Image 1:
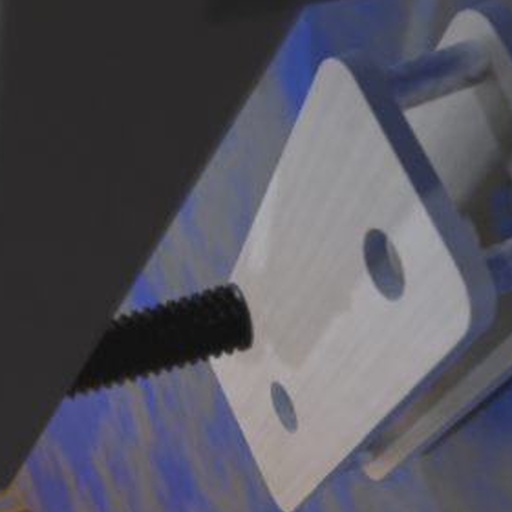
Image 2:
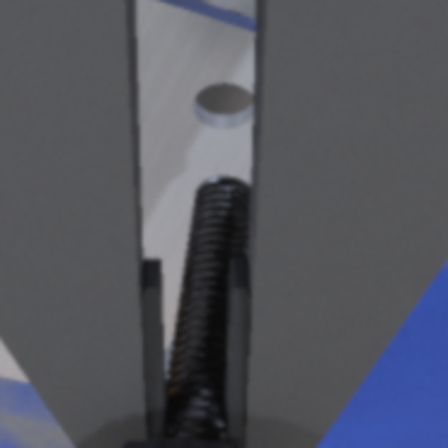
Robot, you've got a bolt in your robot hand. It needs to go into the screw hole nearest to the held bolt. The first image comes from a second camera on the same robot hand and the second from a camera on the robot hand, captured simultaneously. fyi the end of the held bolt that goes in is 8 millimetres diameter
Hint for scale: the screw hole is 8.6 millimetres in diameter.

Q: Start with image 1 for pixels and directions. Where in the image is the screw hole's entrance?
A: [383, 265]
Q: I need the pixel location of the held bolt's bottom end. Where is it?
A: [241, 315]
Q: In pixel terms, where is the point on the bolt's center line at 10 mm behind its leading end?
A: [154, 340]
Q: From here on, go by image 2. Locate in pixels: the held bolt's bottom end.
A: [226, 195]
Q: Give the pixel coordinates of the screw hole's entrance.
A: [224, 106]
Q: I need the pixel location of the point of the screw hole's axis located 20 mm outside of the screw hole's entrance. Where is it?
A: [223, 214]
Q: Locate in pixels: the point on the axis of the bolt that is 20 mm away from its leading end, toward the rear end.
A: [209, 321]
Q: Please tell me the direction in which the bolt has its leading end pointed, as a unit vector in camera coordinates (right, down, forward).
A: [0.11, -0.86, 0.49]
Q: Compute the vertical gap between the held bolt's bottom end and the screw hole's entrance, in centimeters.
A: 1.73
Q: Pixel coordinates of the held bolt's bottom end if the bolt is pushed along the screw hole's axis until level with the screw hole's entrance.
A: [226, 103]
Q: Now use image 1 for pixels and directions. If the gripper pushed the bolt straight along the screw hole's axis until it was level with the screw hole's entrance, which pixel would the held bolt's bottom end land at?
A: [385, 263]
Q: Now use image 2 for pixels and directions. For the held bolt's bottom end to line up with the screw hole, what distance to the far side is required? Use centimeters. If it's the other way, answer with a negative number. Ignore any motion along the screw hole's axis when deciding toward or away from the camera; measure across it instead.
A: 0.06
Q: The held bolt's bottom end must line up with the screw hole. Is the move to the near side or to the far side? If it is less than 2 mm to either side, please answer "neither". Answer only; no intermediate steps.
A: neither
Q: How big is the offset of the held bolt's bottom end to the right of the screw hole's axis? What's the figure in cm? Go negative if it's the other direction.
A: 0.03
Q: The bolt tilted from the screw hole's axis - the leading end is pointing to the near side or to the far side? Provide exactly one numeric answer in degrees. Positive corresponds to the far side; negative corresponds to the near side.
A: 0
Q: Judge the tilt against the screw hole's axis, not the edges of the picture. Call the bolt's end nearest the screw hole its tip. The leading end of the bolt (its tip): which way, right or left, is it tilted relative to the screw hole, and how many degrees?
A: Right, 5°
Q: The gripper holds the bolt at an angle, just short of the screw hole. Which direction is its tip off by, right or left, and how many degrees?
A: Right, 5 degrees
